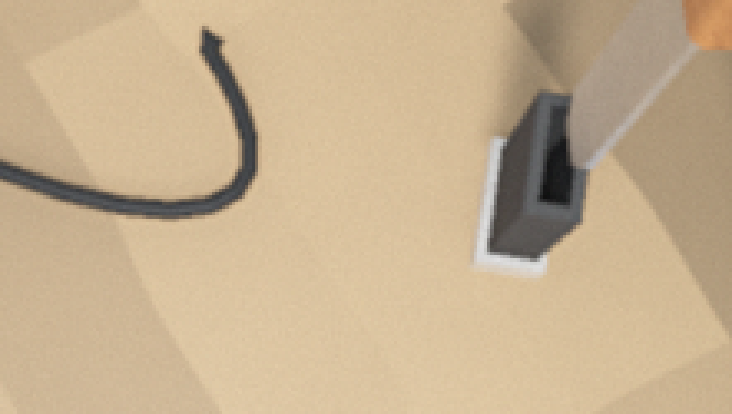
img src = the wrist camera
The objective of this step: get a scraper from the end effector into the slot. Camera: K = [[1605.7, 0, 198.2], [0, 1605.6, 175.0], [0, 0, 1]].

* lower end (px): x=571, y=143
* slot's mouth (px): x=561, y=155
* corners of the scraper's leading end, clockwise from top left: x=567, y=124, x=572, y=124, x=576, y=163, x=571, y=163
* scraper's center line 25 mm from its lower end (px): x=609, y=96
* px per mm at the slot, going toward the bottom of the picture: 5.7
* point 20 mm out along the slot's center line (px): x=582, y=130
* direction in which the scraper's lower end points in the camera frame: [0.00, 0.27, 0.96]
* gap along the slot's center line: 10.4 mm
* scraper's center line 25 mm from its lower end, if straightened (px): x=601, y=109
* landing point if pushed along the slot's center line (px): x=561, y=156
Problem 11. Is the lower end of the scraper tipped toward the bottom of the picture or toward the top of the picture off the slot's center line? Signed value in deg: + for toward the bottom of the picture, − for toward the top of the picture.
+5
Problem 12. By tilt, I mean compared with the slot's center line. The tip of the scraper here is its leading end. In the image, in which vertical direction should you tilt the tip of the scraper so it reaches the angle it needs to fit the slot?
Up
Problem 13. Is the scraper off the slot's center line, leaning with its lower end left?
yes
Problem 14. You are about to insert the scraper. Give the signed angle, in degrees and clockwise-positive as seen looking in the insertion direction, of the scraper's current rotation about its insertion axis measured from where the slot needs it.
-13°
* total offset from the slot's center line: 0.1 mm
